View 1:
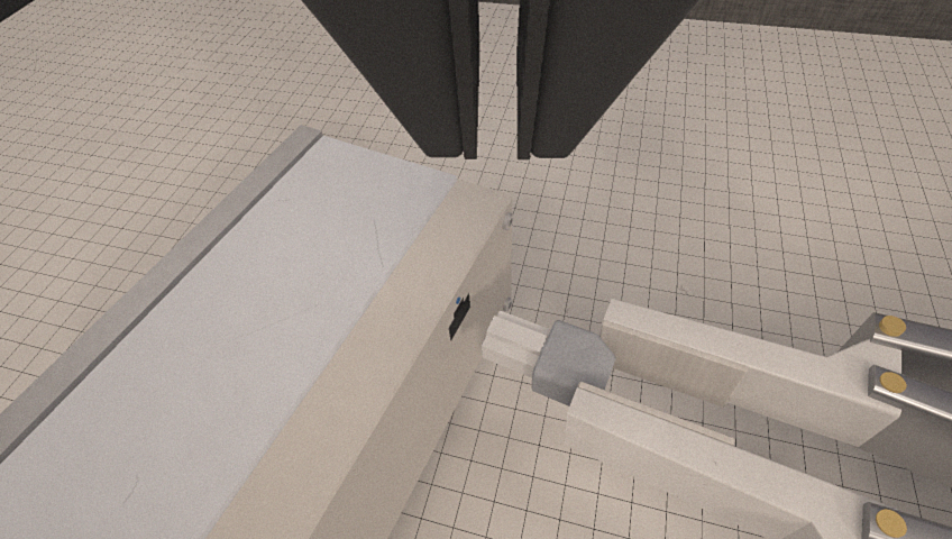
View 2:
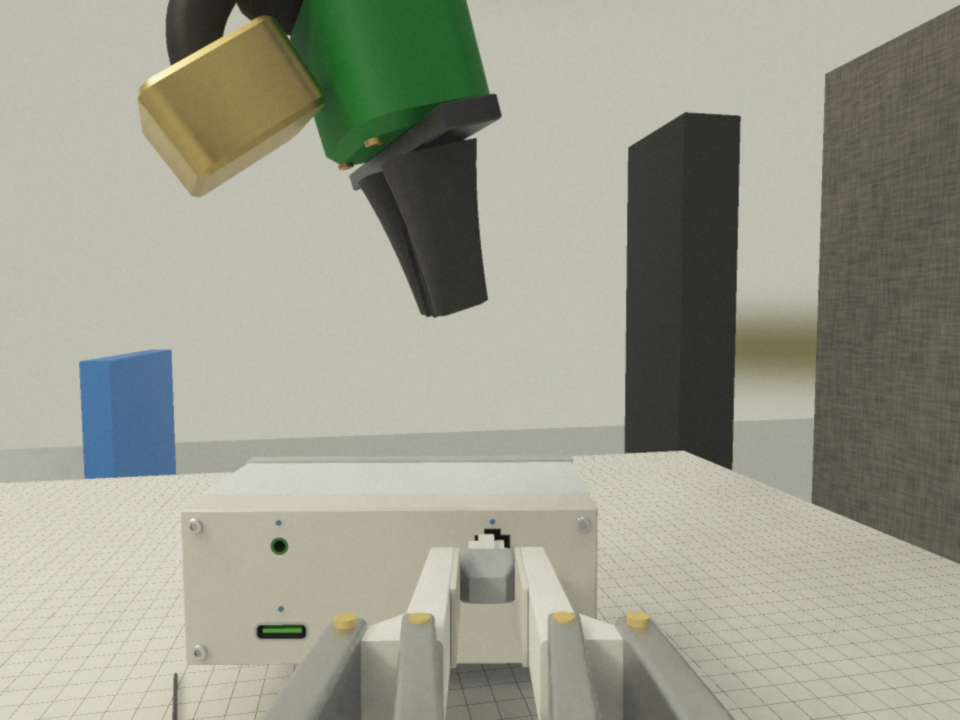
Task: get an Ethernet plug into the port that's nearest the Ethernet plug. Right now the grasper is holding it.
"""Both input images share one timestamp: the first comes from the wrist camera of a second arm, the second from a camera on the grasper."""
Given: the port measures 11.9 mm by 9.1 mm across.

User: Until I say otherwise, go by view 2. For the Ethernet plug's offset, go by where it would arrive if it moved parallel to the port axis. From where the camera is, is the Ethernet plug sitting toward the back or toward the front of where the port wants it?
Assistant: front
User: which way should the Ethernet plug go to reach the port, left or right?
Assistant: right
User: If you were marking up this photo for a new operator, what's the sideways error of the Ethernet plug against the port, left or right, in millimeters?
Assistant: Left, 2.3 mm
